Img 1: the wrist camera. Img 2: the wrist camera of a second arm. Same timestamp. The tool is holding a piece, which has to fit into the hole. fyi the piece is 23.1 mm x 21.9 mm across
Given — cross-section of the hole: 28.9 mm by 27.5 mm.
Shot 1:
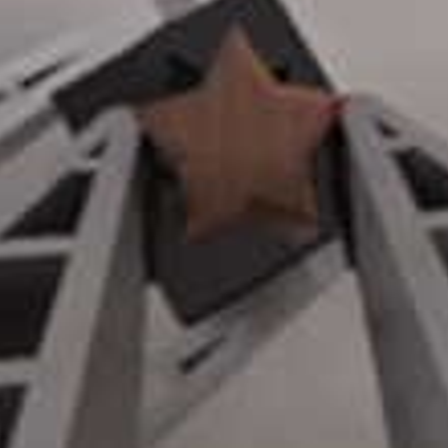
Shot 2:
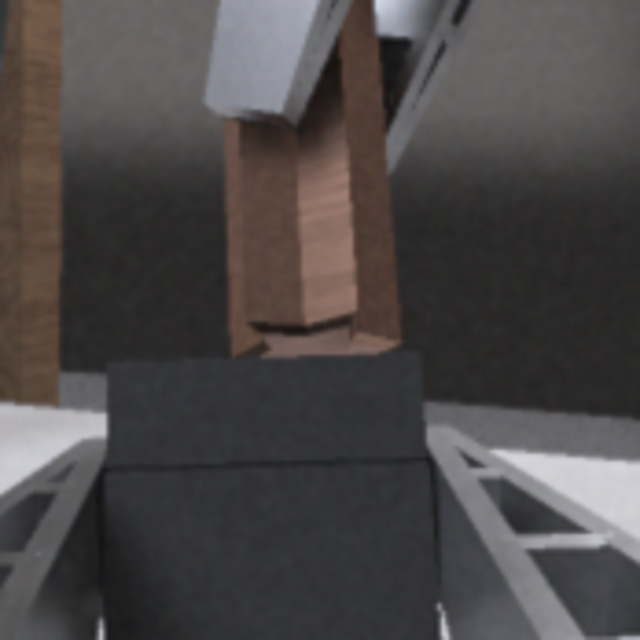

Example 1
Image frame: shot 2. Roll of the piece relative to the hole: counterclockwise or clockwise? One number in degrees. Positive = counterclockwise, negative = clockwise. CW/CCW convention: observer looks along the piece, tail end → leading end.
-27

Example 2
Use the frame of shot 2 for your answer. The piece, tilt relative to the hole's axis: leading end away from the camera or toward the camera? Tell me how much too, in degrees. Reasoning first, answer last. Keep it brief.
Leading end at (312, 350)
30 mm back along its center line: (301, 148)
If it were straight, that would be at (303, 151)
The difference has a component of 3.0 px toward the camera
At about 3.44 px/mm, that's 3.0 / 3.44 = 0.9 mm
Its tail end leans asin(0.9 / 30) = 2° that way, so its leading end points away from the camera
So: Away, 2 degrees

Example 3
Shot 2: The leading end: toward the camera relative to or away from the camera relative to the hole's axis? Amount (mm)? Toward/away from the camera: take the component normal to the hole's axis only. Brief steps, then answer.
Leading end at (312, 350), hole at (265, 403)
Gap along the axis ≈ 7.2 mm
Pushed straight in, it lands at (314, 401)
Its miss has a component of 0.6 px toward the camera
Scale that way ≈ 2.47 px/mm
Offset = 0.6 / 2.47 = 0.2 mm
So: Toward, 0.2 mm
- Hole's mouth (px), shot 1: (222, 142)
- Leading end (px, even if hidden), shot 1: (244, 179)
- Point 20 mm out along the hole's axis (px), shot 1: (223, 126)
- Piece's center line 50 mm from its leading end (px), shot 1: (242, 144)
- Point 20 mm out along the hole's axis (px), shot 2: (261, 264)
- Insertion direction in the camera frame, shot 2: [0.03, 0.92, -0.39]
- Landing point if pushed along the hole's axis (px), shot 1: (243, 183)
